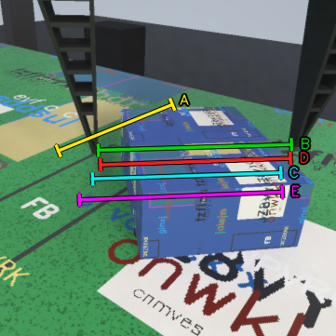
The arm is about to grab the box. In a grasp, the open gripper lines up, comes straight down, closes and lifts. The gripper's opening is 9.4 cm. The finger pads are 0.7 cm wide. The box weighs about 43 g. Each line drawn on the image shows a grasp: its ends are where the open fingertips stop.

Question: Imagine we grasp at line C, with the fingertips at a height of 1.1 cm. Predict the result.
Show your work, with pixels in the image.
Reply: Open fingertips: (92, 178) and (280, 172)
Way in: clear.
The fingers overlap it by 1.9 cm from their tips.
Width at the pads: 6.5 cm
Once gripped, the pads press on it head-on.
Weight: about 43 g
Center of mass: (196, 167), 0.1 cm horizontally from the middle of where it's gripped
The pads can hold that.
Answer: It's held firmly, and lifts cleanly.
